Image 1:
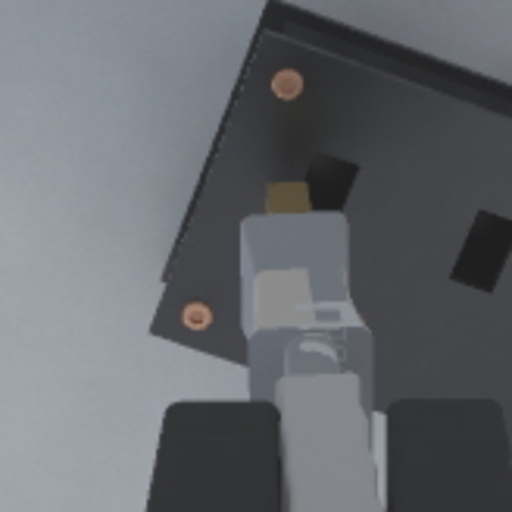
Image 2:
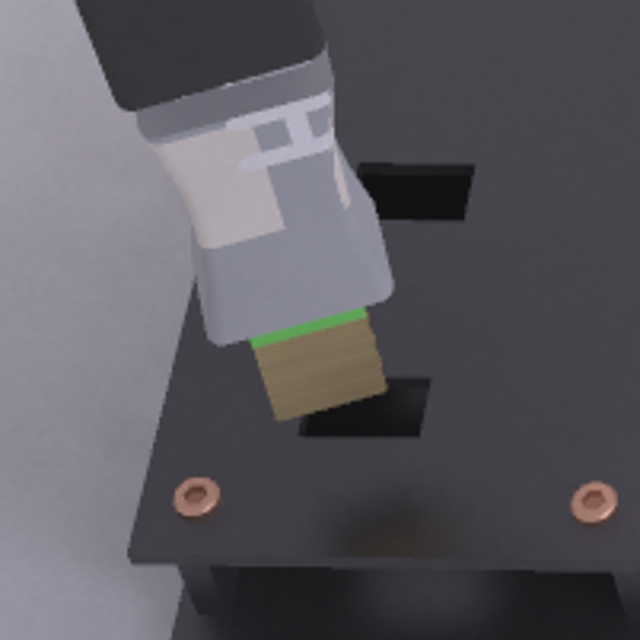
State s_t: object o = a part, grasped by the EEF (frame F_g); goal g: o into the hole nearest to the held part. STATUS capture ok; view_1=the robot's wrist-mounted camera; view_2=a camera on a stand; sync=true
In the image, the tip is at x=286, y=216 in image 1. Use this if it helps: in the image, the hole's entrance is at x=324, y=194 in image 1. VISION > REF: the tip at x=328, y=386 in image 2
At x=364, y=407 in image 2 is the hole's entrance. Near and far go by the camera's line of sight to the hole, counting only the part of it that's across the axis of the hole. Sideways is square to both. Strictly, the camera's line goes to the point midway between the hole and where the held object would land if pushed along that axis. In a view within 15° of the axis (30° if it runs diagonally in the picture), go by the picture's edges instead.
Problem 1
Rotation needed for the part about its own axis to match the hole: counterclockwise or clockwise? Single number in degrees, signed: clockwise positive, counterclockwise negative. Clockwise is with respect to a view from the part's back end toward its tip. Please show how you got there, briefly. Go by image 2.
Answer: Across its tip, its midline runs from x=275, y=400 to x=380, y=371
Matched to the hole, that would run from x=276, y=385 to x=380, y=386
So it's rolled about 21° counterclockwise
So: 21
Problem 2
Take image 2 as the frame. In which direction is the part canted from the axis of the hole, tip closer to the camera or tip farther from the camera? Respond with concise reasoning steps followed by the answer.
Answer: If it were straight, the part would be seen about 36° from end-on
It's seen about 41° from end-on
Its back end leans 41 - 36 = 5° farther from the camera, so its tip points closer to the camera
So: closer
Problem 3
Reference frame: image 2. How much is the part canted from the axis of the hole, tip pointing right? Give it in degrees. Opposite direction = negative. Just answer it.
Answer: -2
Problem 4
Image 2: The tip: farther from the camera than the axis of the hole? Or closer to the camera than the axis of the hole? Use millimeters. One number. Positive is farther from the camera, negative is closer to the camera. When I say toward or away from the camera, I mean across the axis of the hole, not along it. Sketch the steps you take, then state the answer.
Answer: Image 2: tip at x=328, y=386, hole at x=364, y=407
Image 1: tip at x=286, y=216, hole at x=324, y=194
Let g be the gap along the axis, d the offset away from image 2's camera, and s the offset to the right in image 2
s ≈ -2.4 mm
In image 2 it looks 2.9 mm out along the axis: 0.59 g + 0.81 d = 2.9
In image 1 it looks -4.9 mm across the axis (right is positive): 0.99 d + 0.11 s = -4.9
Solving: g = 11.3 mm, d = -4.7 mm
So: -4.7
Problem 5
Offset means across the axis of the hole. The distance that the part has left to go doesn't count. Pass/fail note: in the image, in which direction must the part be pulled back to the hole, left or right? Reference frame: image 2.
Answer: Right
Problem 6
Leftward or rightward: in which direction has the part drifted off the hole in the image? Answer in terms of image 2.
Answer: Leftward
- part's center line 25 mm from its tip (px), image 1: x=299, y=312
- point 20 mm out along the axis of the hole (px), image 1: x=323, y=258
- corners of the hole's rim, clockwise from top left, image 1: x=316, y=150, x=361, y=166, x=331, y=237, x=287, y=222
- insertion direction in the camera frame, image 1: [0.00, -0.25, 0.97]
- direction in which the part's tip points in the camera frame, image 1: [-0.09, -0.28, 0.96]
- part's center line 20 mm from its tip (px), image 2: x=283, y=241
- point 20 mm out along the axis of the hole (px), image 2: x=318, y=282
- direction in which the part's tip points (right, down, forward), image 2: [0.06, 0.72, 0.69]
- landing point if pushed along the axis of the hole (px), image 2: x=354, y=455
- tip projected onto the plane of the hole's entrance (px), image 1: x=288, y=181
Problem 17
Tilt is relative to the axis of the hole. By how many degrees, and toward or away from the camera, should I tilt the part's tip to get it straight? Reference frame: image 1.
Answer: 2 degrees, away from the camera.
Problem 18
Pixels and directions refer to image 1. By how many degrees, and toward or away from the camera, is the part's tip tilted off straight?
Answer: 2 degrees, toward the camera.
